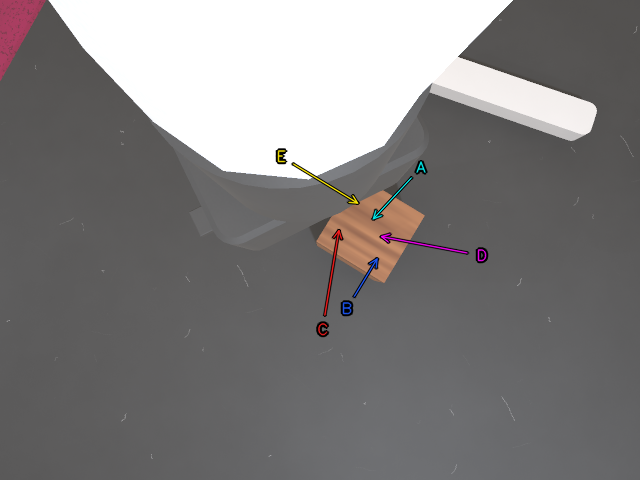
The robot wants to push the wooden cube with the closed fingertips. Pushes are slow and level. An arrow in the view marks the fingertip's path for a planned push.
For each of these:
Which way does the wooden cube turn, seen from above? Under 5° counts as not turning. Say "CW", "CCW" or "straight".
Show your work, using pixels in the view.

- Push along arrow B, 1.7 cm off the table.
Center of mass: (366, 231)
Path: (354, 296) to (376, 258)
Looking along the push, its line passes 1.6 cm right of the center of mass.
Pushing on the right turns it counterclockwise.
Answer: CCW
